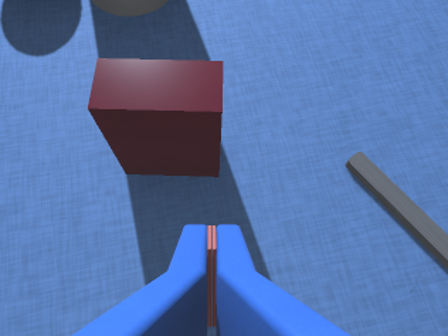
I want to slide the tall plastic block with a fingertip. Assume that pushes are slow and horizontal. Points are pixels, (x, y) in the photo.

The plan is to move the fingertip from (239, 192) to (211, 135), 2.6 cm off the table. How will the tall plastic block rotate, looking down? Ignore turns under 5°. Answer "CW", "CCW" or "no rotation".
CCW
